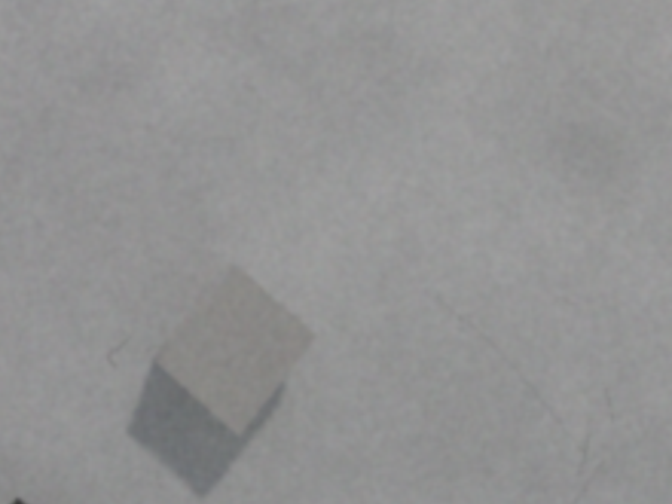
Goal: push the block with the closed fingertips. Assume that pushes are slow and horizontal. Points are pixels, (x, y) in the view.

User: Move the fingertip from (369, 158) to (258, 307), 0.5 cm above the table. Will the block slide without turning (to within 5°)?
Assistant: Yes
